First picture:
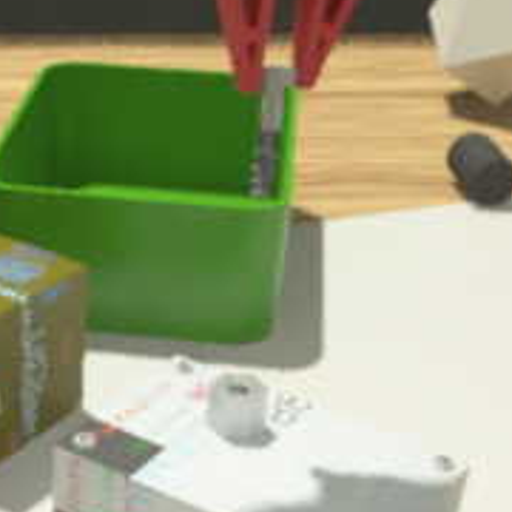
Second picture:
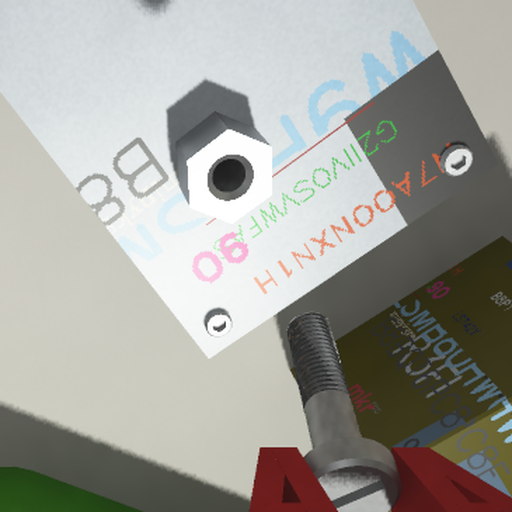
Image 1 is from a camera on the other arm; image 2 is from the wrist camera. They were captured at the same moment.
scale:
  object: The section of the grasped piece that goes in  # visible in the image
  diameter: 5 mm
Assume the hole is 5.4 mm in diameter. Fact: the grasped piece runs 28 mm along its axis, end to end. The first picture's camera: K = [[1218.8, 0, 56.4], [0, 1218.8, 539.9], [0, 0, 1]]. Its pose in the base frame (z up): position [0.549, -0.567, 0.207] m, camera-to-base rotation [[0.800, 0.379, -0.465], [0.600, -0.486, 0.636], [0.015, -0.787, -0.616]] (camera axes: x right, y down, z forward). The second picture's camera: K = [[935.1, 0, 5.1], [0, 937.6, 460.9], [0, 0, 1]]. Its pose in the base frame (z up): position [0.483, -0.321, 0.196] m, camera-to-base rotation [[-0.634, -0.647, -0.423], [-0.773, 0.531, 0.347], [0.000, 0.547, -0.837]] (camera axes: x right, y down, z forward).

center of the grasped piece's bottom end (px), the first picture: (260, 193)
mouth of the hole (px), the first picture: (239, 386)
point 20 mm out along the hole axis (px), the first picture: (248, 316)
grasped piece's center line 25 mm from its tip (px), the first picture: (275, 79)
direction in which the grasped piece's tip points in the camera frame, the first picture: [-0.05, 0.89, 0.45]
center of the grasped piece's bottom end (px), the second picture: (307, 328)
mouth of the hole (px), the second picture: (230, 177)
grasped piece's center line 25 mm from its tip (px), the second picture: (345, 477)
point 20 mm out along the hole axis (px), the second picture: (258, 218)
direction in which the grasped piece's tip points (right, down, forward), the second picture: [0.08, -0.69, 0.72]
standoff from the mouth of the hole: 50 mm
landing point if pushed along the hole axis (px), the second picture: (224, 195)
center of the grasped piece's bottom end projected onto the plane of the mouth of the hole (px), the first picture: (237, 381)
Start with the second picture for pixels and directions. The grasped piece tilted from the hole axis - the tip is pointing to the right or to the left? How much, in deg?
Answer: right, 5 degrees
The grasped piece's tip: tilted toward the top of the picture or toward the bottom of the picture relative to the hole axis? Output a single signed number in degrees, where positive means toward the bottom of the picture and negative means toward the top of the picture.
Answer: -11
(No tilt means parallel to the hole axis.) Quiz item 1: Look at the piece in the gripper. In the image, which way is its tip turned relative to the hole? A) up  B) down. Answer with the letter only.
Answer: A
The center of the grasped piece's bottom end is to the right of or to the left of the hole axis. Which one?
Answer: left
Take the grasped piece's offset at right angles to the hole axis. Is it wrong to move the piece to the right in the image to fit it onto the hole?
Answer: No
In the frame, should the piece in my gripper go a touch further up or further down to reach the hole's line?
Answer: up
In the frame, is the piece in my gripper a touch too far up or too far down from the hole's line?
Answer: down
